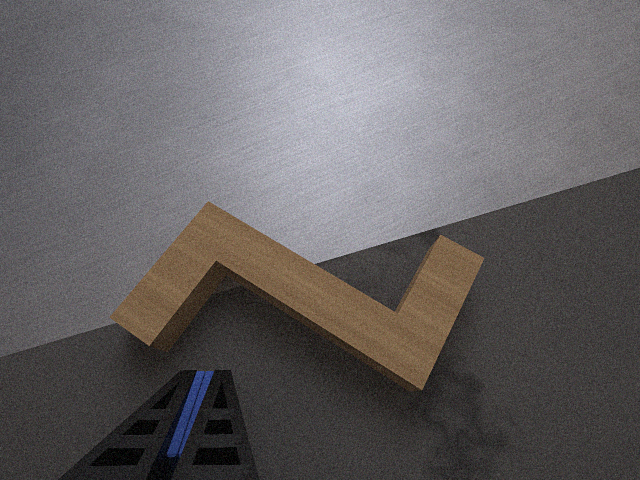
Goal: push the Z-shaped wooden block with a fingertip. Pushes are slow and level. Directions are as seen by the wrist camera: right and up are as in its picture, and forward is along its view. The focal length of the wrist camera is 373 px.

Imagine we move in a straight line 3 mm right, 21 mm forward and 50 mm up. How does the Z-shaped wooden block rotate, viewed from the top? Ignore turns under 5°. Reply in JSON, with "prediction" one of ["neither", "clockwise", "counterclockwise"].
{"prediction": "clockwise"}

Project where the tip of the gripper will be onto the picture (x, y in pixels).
(234, 220)

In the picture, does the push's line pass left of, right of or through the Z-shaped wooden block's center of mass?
Left of it

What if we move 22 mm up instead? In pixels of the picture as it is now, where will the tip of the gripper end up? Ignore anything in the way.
(207, 309)
